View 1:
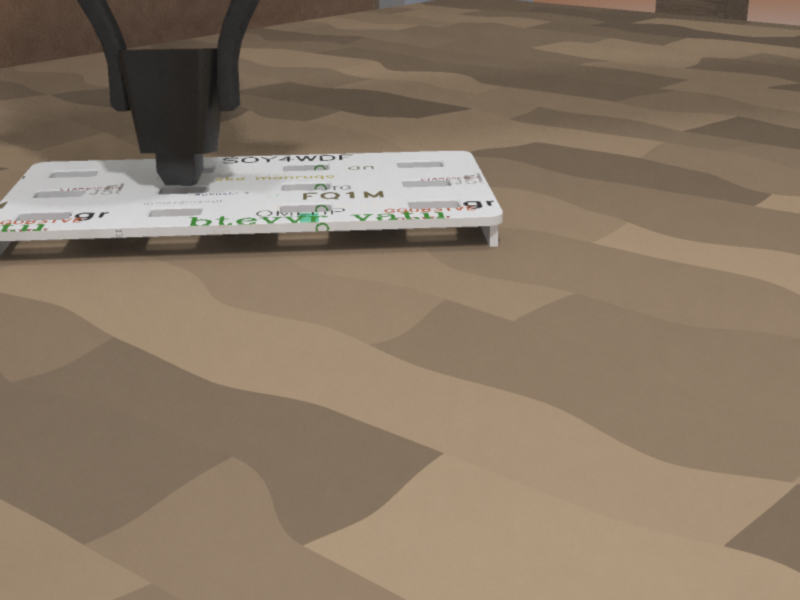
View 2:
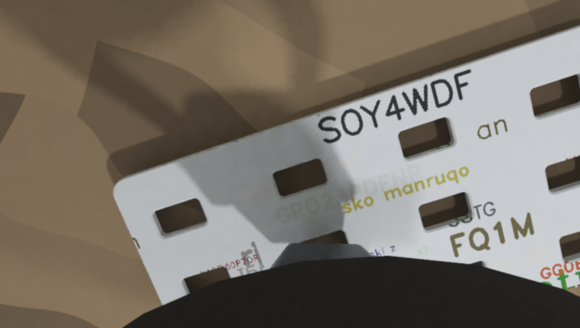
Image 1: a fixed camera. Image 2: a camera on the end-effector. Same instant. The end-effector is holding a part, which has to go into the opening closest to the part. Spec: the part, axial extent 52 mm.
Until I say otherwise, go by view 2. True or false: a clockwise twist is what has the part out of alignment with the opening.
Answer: True
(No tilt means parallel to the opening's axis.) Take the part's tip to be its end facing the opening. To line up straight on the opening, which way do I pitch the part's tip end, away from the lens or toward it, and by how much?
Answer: Toward the lens, 8°
